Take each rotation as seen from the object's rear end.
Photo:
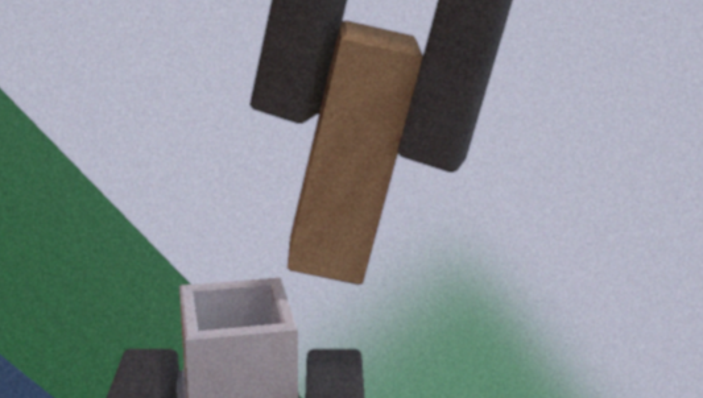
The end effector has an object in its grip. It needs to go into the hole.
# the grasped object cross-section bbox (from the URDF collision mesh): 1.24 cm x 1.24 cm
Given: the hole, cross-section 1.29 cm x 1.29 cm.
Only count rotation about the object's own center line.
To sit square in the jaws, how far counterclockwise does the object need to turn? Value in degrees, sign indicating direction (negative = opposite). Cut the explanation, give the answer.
-18
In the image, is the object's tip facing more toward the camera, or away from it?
away
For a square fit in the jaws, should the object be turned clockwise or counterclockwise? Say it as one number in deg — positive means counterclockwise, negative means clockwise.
-18
